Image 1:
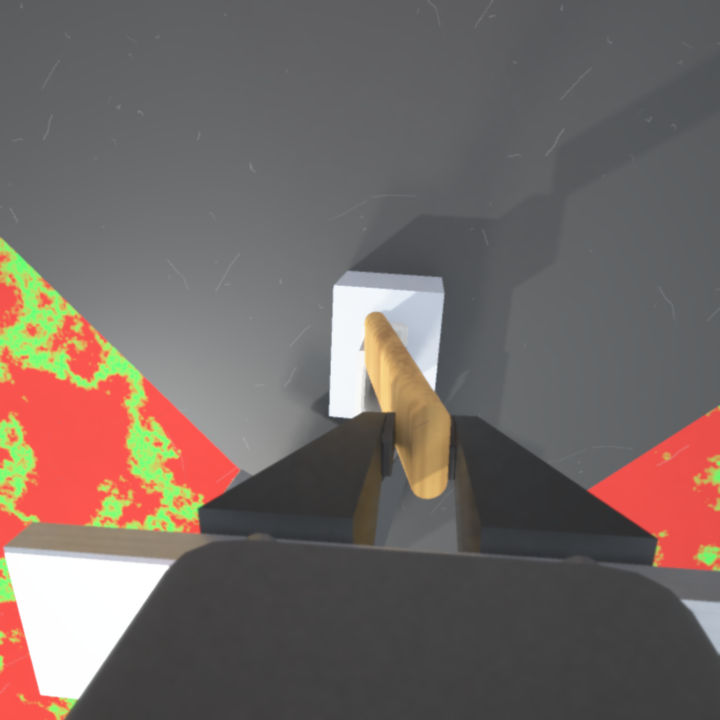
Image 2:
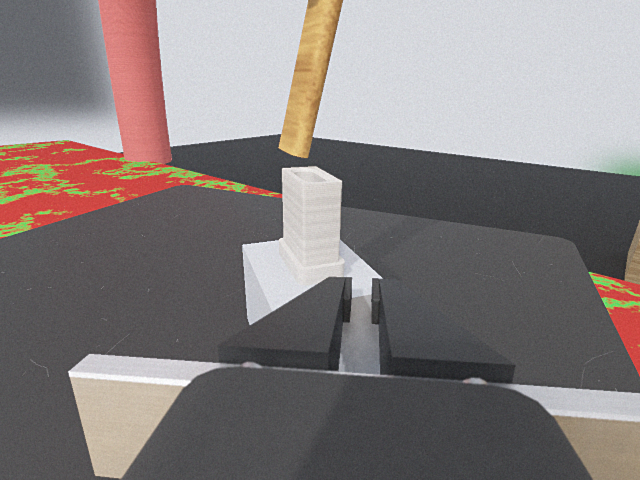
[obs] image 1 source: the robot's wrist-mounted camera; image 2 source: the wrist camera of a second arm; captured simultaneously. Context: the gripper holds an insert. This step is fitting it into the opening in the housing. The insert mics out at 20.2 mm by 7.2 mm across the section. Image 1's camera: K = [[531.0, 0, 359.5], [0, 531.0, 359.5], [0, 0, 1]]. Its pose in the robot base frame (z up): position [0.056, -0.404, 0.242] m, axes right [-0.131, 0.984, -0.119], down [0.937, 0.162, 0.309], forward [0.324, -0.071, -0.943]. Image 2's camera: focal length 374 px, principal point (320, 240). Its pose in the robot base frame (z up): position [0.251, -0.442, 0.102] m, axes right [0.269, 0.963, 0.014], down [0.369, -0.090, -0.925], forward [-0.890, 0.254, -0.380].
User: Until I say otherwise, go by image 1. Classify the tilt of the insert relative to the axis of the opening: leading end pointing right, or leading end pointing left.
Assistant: Left

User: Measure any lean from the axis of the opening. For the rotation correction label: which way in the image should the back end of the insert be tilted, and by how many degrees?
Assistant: Left, 13°

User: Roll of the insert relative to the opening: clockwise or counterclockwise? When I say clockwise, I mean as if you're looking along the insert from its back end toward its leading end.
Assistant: Counterclockwise

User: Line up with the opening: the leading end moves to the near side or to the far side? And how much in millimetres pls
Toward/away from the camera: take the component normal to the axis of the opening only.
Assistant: 18 mm to the far side

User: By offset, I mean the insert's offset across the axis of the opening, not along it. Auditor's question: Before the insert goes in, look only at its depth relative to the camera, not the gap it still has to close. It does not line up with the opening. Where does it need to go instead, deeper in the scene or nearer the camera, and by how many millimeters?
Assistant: Deeper in the scene, 18 mm

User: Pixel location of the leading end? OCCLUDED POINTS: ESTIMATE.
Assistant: (375, 341)

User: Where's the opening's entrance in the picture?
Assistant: (375, 389)

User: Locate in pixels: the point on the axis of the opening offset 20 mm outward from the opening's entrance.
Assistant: (370, 413)

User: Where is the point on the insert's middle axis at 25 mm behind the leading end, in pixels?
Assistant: (388, 367)

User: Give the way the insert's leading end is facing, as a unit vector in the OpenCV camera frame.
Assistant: [-0.12, -0.32, 0.94]

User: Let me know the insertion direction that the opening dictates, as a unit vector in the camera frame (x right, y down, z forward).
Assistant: [0.12, -0.31, 0.94]

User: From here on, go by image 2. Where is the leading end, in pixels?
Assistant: (292, 152)

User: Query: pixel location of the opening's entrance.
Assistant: (309, 174)

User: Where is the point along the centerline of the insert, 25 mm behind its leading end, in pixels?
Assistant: (306, 85)

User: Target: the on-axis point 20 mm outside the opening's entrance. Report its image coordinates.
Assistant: (310, 115)

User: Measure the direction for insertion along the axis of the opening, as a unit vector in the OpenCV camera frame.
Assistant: [-0.01, 0.93, 0.38]

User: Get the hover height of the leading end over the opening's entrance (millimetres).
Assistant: 5

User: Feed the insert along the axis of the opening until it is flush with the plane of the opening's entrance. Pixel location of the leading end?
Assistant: (292, 165)

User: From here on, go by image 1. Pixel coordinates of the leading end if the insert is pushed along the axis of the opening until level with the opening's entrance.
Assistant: (376, 337)

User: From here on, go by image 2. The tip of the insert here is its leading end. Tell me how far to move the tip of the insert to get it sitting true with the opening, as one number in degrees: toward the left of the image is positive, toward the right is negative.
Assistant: -13°
